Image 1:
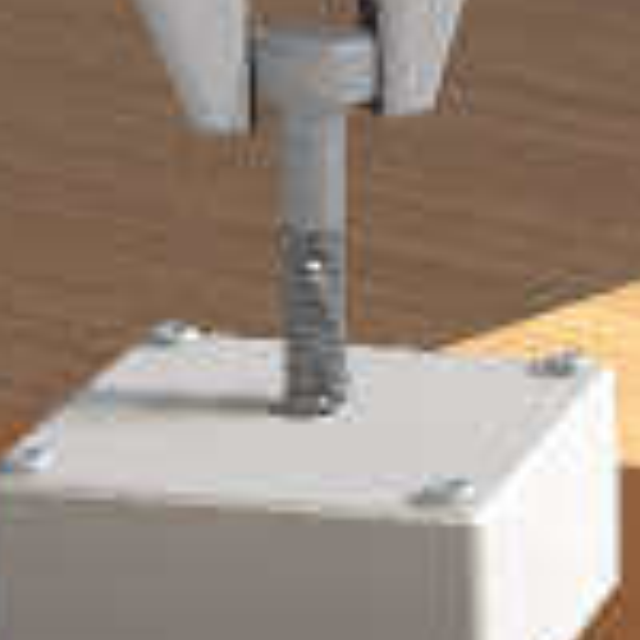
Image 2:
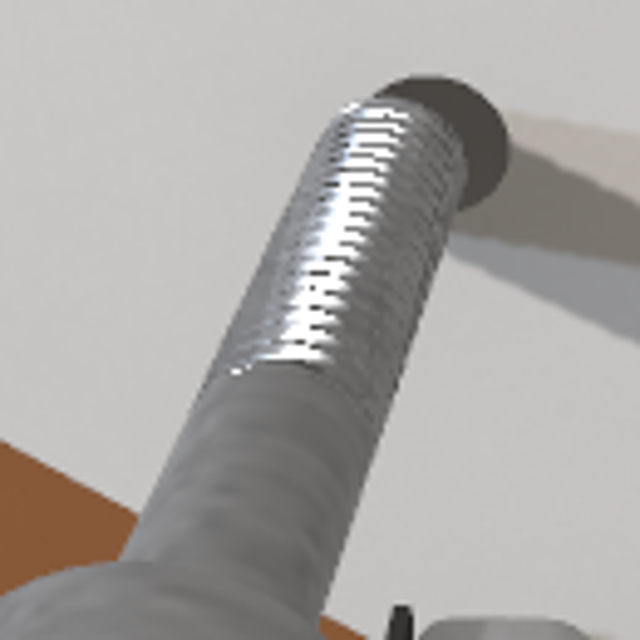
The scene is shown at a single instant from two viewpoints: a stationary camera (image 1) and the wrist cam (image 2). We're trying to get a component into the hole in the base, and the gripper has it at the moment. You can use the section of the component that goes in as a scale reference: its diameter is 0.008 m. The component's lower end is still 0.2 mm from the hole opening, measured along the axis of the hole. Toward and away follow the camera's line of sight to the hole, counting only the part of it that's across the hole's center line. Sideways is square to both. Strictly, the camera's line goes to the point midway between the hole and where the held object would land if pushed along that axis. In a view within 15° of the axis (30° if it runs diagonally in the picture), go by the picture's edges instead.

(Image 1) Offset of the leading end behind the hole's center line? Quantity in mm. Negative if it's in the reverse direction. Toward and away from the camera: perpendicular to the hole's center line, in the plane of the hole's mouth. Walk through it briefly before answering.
Image 1: leading end at x=315, y=404, hole at x=302, y=409
Image 2: leading end at x=393, y=159, hole at x=431, y=145
Let g be the gap along the axis, d the offset away from image 1's camera, and s the offset to the right in image 1
s ≈ 1.7 mm
In image 1 it looks 0.6 mm out along the axis: 0.96 g + 0.28 d = 0.6
In image 2 it looks 1.2 mm out along the axis: 0.51 g + 0.86 d + 0.01 s = 1.2
Solving: g = 0.3 mm, d = 1.2 mm
Answer: 1.2

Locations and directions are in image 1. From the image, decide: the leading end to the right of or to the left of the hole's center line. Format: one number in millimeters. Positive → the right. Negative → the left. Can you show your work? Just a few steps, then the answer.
Leading end at x=315, y=404, hole at x=302, y=409
Gap along the axis ≈ 0.2 mm
Pushed straight in, it lands at x=315, y=406
Its miss has a component of 14.0 px to the right
Scale that way ≈ 8.23 px/mm
Offset = 14.0 / 8.23 = 1.7 mm
Answer: 1.7

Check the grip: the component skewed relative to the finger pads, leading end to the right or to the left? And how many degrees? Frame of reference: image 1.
2° left
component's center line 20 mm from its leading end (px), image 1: x=313, y=245
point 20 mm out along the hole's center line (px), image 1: x=296, y=250
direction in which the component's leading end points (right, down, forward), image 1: [-0.06, 0.92, 0.38]
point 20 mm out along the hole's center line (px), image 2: x=355, y=379
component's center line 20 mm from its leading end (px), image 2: x=298, y=396
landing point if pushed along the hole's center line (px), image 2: x=393, y=157

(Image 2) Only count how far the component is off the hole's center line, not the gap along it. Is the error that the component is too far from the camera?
Yes

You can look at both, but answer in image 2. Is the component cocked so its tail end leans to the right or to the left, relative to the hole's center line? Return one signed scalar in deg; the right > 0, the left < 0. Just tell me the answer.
-1
